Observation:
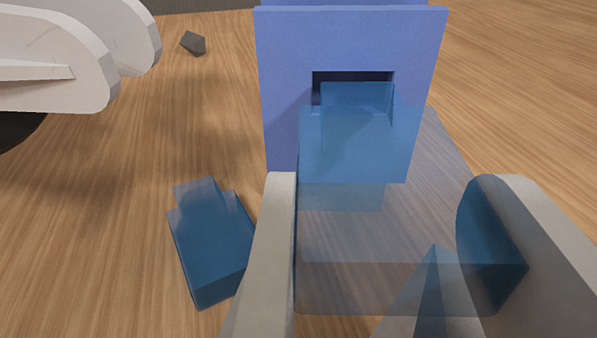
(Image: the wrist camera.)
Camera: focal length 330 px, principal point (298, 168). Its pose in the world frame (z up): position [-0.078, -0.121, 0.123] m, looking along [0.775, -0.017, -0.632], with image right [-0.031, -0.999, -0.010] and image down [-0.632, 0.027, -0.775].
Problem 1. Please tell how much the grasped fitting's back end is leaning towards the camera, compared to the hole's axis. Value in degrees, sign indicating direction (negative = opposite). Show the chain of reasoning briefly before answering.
Tip at (354, 98)
50 mm back along its center line: (385, 226)
If it were straight, that would be at (385, 226)
The difference has a component of 0.1 px towards the camera
At about 3.6 px/mm, that's 0.1 / 3.6 = 0.0 mm
Its back end leans asin(0.0 / 50) = 0° that way
Answer: 0
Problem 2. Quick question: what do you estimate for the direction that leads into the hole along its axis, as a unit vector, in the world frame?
[1.00, -0.05, 0.00]
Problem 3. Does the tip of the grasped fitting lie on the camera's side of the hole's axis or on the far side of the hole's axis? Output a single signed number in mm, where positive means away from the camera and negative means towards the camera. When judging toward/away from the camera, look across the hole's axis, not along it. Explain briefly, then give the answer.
Tip at (354, 98), hole at (350, 94)
Gap along the axis ≈ 3.3 mm
Pushed straight in, it lands at (353, 93)
Its miss has a component of 0.1 px towards the camera
Scale that way ≈ 2.94 px/mm
Offset = 0.1 / 2.94 = 0.0 mm
Answer: 0.0
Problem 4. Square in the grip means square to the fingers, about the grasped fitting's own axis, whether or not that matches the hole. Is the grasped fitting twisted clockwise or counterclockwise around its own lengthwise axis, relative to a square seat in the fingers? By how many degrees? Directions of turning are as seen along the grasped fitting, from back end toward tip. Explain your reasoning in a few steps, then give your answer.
Across its tip, its midline runs from (321, 98) to (388, 98)
Square in the fingers, that would run from (321, 98) to (388, 98)
So it's rolled about 0°
Answer: 0 degrees
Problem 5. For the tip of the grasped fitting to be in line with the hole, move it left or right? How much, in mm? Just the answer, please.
0.9 mm left
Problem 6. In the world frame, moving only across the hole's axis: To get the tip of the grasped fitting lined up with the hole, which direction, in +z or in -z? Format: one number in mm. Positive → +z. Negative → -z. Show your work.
Move right ≈ -0.9 mm, along [-0.05, -0.96, 0.29]
Move away from the camera ≈ 0.0 mm, along [-0.02, -0.29, -0.96]
z: -0.9 × 0.29 + 0.0 × -0.96 = -0.3 mm
Answer: -0.3
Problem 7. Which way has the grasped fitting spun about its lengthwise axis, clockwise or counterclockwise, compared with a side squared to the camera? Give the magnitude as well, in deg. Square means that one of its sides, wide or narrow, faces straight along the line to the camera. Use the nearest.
18 degrees clockwise
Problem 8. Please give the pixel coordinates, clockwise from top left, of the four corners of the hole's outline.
(312, 72), (393, 72), (386, 114), (311, 113)
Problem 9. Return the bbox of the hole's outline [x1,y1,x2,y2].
[311, 72, 393, 114]
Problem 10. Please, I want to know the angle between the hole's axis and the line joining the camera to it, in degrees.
27
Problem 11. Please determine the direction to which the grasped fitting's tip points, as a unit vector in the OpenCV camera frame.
[0.02, -0.63, 0.78]
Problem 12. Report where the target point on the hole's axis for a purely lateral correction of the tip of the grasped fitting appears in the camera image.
(351, 99)
